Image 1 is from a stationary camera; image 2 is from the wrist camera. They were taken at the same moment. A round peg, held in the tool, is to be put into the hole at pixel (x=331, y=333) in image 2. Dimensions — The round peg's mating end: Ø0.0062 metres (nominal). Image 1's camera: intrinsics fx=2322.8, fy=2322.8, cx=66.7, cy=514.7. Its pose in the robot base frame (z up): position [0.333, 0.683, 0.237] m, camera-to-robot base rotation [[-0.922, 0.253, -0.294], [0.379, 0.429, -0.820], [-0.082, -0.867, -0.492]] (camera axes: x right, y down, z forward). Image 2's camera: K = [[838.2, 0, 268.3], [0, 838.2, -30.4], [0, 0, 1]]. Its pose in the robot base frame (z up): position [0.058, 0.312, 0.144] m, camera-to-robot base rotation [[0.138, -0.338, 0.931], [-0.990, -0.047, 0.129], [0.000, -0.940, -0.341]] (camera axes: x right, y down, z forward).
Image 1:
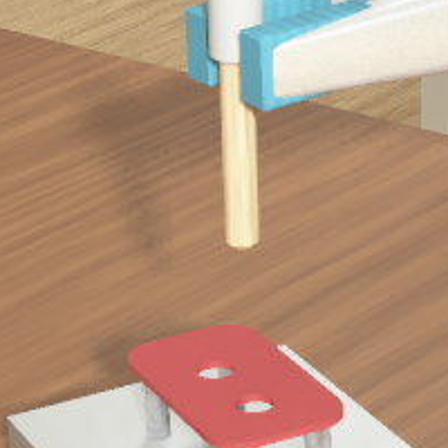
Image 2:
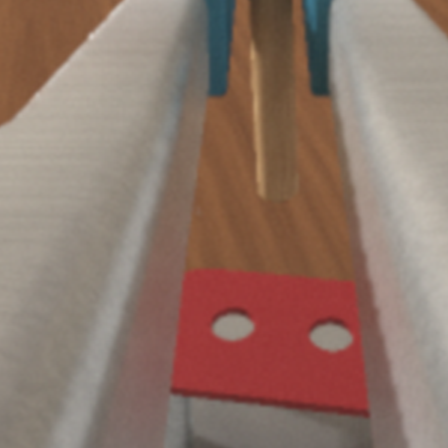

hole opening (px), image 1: (215, 369)
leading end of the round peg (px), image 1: (242, 244)
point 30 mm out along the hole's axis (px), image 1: (207, 224)
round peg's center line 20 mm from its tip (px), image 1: (239, 142)
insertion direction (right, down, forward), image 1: [0.08, 0.87, 0.49]
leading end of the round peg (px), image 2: (278, 195)
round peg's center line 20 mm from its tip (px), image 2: (273, 77)
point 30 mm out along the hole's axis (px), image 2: (336, 179)
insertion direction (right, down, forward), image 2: [0.00, 0.94, 0.34]
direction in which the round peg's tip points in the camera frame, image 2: [0.04, 0.94, 0.34]
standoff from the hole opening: 28.3 mm
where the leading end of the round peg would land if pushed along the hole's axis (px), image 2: (277, 341)
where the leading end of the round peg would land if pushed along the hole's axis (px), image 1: (249, 383)

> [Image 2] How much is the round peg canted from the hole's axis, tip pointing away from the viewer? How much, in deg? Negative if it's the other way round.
0

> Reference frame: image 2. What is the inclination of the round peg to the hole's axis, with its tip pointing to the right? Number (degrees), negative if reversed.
2

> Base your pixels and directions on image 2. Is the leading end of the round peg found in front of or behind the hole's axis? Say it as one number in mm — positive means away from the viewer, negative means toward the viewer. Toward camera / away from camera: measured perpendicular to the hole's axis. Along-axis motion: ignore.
-2.2

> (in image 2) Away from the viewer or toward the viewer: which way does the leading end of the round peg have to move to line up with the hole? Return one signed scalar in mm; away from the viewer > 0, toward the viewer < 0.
2.2

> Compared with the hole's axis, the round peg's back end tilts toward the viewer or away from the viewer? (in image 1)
toward

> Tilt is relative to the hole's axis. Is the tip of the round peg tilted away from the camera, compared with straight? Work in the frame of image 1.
Yes
